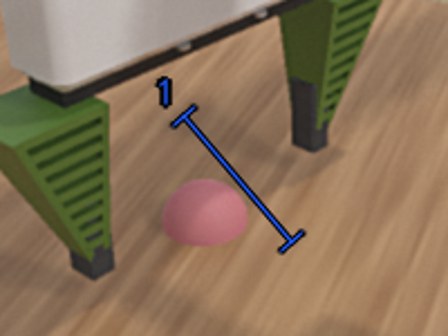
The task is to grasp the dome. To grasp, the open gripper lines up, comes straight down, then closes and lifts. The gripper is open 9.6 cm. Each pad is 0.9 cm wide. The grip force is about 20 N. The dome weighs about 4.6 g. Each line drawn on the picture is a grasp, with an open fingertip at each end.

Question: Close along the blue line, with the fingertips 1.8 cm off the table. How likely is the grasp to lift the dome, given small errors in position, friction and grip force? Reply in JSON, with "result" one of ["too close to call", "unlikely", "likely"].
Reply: {"result": "unlikely"}
